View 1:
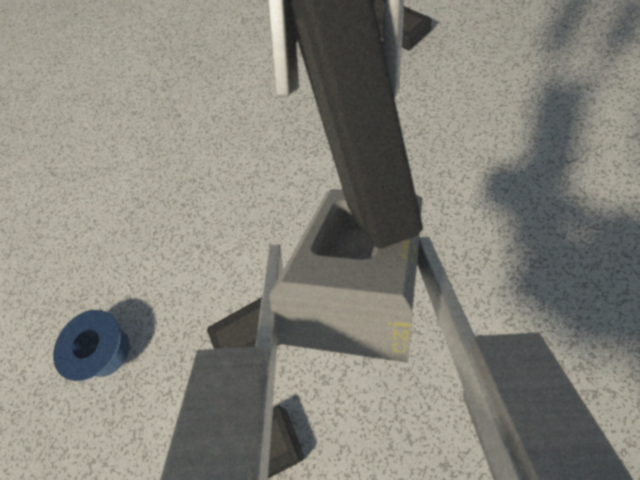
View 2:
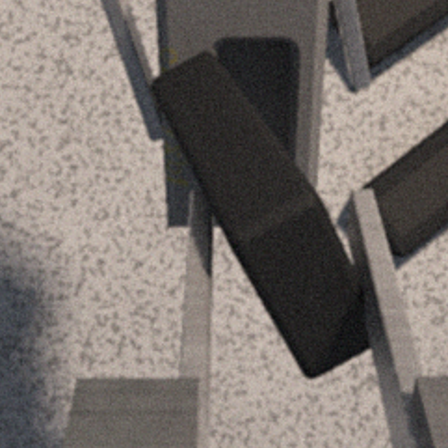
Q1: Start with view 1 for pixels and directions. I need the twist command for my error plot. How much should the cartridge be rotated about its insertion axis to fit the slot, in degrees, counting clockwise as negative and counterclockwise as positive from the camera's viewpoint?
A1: -24.3°

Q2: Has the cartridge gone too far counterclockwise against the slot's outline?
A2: Yes

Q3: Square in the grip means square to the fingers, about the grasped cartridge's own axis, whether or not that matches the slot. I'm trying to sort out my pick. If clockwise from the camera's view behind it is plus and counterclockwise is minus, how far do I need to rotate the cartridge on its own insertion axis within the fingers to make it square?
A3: 24.7°

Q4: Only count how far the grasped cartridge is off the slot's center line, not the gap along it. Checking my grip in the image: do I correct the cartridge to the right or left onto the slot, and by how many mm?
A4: Left, 8.8 mm

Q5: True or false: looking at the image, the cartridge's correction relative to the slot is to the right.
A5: False

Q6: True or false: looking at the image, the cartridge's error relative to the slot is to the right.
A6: True

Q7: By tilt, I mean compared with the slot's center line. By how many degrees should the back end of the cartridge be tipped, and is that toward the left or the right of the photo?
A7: 15.0°, toward the right.

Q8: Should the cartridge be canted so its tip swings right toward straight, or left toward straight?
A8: Left

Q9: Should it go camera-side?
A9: No.

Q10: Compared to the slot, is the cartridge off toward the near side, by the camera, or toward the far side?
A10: Toward the near side, 0.7 mm.
